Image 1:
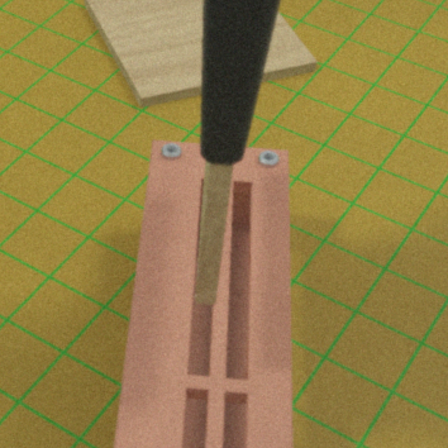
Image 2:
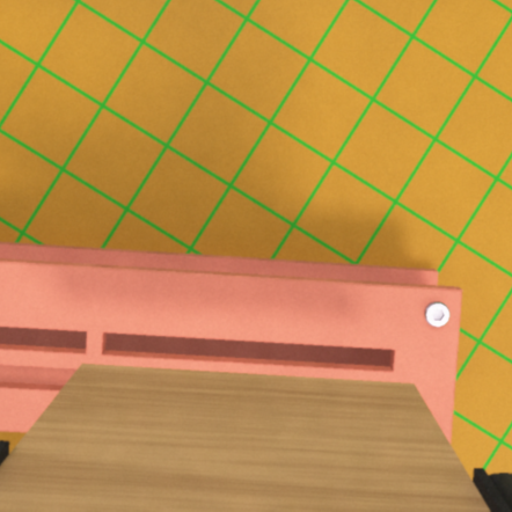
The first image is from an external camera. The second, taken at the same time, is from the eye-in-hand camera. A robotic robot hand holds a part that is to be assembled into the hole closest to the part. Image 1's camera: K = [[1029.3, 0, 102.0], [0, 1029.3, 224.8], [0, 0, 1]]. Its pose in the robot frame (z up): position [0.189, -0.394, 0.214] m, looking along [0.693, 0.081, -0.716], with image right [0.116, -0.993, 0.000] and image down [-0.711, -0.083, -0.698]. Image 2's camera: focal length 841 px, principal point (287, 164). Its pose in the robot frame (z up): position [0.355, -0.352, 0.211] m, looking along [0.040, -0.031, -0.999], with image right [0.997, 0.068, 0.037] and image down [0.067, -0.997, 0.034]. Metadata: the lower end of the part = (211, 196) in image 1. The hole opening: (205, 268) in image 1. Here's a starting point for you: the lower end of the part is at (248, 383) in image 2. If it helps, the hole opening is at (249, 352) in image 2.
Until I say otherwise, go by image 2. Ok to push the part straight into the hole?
Yes. It's lined up and straight, so slide it straight in.
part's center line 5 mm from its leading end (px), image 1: (213, 180)
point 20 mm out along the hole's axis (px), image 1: (211, 209)
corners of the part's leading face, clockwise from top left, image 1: (208, 106), (225, 107), (215, 305), (195, 303)
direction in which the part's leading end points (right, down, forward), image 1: [0.00, 0.69, 0.72]
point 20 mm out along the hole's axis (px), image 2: (248, 378)
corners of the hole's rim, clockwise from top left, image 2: (103, 332), (394, 349), (393, 371), (101, 354)
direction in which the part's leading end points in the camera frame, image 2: [-0.03, -0.04, 1.00]
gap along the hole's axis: 24.0 mm
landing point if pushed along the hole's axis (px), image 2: (249, 351)
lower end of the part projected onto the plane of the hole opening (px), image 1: (204, 268)

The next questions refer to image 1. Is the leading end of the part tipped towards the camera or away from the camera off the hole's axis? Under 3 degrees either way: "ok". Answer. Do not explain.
ok
